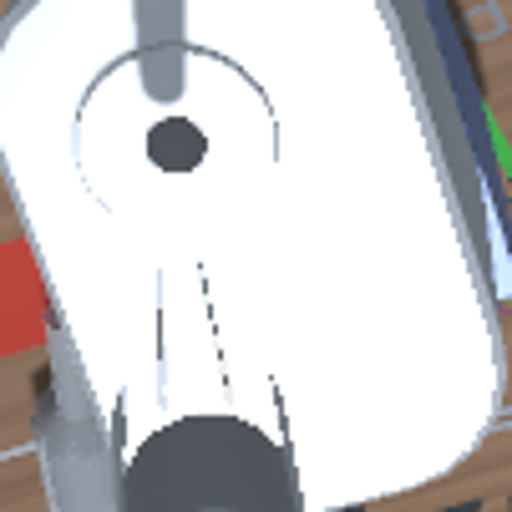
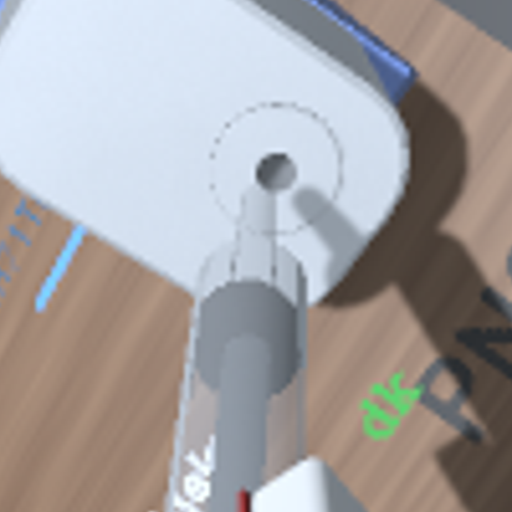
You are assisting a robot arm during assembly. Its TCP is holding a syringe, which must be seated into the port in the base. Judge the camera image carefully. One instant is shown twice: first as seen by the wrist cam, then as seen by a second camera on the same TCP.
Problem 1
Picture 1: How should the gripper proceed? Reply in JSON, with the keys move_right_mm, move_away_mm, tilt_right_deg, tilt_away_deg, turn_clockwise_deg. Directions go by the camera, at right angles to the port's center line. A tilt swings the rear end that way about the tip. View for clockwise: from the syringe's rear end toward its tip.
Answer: {"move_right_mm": -2.1, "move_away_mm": -3.6, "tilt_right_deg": -8, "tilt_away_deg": 1, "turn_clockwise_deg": 0}
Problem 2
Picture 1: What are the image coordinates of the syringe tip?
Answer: [179, 273]
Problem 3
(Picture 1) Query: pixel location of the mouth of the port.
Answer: [176, 145]
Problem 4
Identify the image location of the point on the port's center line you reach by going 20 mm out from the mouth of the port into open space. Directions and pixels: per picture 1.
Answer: [154, 251]
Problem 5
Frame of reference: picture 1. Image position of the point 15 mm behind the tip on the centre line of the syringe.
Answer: [192, 369]
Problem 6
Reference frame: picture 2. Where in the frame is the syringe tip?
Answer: [258, 199]
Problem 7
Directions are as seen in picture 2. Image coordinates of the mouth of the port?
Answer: [276, 173]
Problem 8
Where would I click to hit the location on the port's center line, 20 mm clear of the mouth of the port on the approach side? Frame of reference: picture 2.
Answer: [291, 230]
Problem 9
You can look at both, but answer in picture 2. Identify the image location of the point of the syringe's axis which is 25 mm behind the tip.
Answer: [250, 301]
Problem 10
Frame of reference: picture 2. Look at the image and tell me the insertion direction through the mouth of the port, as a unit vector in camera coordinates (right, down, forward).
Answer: [-0.05, -0.56, 0.83]
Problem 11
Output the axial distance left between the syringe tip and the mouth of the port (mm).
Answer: 15.5
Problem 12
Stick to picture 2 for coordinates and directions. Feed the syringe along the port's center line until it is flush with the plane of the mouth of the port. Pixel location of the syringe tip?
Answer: [248, 156]
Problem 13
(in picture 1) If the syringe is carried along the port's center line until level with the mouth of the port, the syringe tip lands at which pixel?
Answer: [193, 190]
